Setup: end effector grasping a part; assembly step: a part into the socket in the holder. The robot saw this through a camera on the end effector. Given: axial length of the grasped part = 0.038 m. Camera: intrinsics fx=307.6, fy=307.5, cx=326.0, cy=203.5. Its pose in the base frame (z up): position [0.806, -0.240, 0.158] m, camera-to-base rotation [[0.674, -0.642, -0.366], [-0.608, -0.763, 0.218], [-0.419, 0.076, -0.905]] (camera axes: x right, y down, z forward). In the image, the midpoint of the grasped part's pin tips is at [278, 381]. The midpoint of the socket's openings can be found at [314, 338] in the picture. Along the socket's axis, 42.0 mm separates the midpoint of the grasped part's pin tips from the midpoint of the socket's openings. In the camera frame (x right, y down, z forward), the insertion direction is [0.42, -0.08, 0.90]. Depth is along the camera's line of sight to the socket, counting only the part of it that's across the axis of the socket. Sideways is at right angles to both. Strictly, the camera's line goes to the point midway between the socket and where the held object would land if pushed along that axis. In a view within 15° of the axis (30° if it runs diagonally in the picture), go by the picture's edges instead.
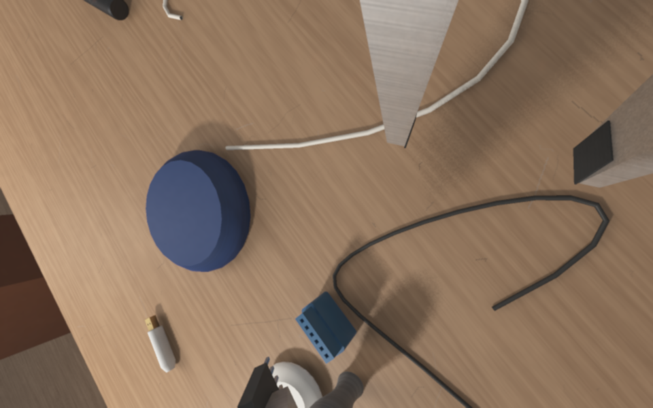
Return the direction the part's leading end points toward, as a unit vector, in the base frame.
[-0.35, 0.22, -0.91]
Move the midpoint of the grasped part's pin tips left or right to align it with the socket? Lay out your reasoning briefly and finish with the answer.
Leading end at [278, 381], socket at [314, 338]
Gap along the axis ≈ 42.0 mm
Pushed straight in, it lands at [316, 340]
Its miss has a component of 3.9 px right
Scale that way ≈ 1.68 px/mm
Offset = 3.9 / 1.68 = 2.3 mm
So: left
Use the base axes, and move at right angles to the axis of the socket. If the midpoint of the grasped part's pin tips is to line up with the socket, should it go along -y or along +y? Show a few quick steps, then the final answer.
Move right ≈ -2.3 mm, along [0.14, -0.99, 0.00]
Move farther from the camera ≈ 0.2 mm, along [-0.99, -0.14, 0.00]
y: -2.3 × -0.99 + 0.2 × -0.14 = 2.2 mm
So: +y
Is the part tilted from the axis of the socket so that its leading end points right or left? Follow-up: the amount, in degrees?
left, 16°
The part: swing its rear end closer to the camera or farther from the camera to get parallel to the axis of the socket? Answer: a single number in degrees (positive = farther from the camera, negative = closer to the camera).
19
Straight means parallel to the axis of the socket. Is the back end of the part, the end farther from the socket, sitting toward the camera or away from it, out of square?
Toward the camera
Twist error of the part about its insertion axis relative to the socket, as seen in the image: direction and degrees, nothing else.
clockwise 16°
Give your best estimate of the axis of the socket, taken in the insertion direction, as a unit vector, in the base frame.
[0.00, 0.00, -1.00]
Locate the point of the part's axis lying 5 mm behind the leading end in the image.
[277, 387]
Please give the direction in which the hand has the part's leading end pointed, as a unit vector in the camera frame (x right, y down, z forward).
[0.01, -0.02, 1.00]
